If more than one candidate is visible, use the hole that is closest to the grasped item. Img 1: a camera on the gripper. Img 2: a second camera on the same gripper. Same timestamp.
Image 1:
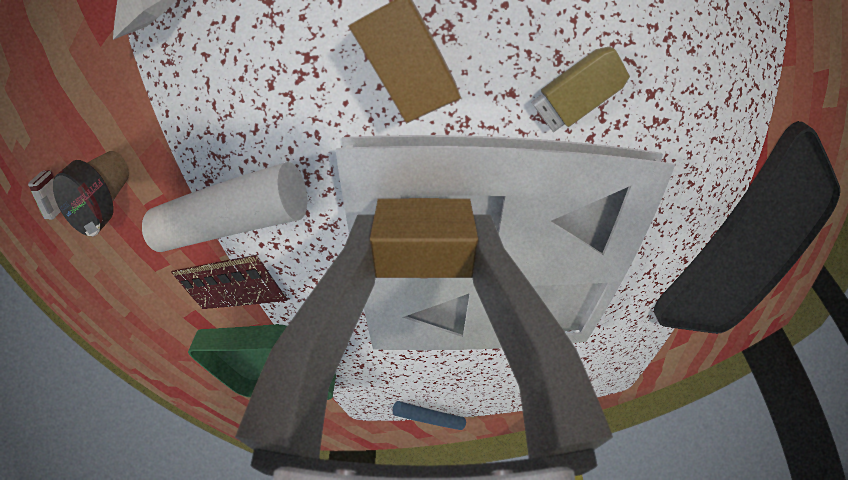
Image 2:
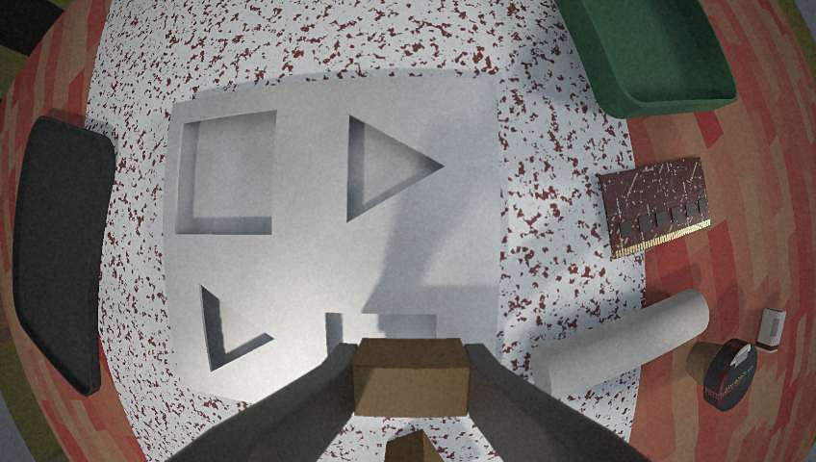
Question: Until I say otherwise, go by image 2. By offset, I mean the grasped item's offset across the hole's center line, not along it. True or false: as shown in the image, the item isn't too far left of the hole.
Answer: True
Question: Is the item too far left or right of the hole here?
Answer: right
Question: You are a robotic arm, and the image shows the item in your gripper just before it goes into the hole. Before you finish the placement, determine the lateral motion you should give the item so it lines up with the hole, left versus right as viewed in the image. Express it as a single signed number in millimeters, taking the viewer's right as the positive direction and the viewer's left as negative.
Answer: -14.0 mm
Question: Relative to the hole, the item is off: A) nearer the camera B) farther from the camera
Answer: B
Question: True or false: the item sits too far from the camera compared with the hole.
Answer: True
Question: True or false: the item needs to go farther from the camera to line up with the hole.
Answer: False
